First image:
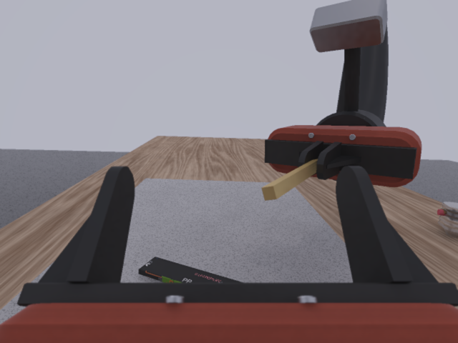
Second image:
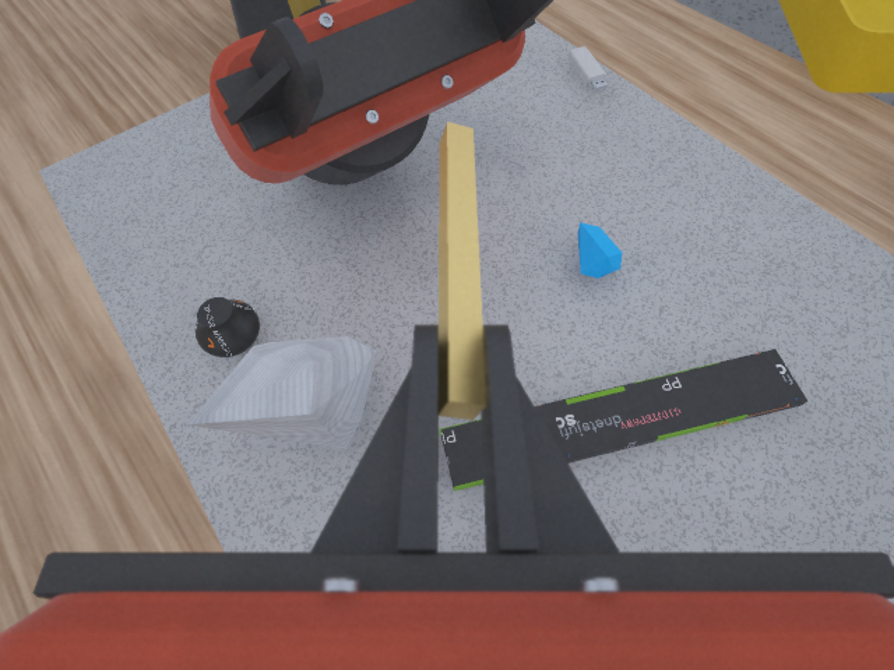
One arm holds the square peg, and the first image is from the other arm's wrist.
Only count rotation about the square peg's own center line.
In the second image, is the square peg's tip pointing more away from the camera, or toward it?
Away
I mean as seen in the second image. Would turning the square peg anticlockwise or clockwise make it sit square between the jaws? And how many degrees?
17 degrees anticlockwise
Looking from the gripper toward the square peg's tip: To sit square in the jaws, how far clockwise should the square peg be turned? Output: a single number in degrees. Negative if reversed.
-17
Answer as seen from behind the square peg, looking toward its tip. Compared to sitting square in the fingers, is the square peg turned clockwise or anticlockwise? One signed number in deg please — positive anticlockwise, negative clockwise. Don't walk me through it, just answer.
-17
